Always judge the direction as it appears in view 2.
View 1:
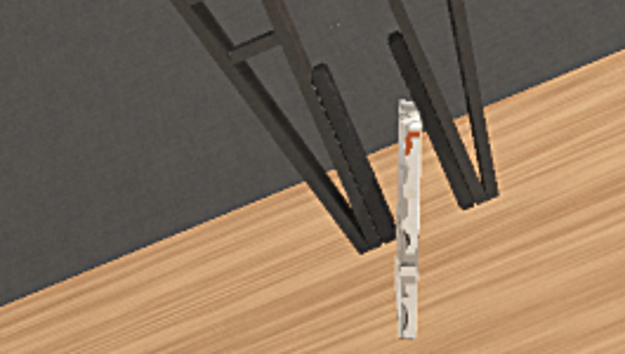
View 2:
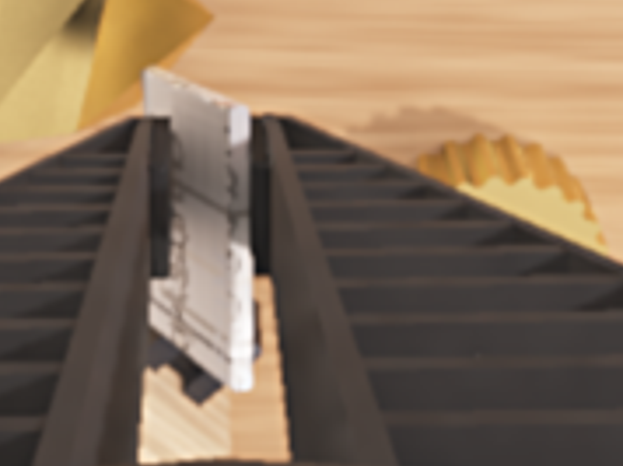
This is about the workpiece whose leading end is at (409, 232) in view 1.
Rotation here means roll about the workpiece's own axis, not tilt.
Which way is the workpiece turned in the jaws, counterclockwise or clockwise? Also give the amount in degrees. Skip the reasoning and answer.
25.0° counterclockwise
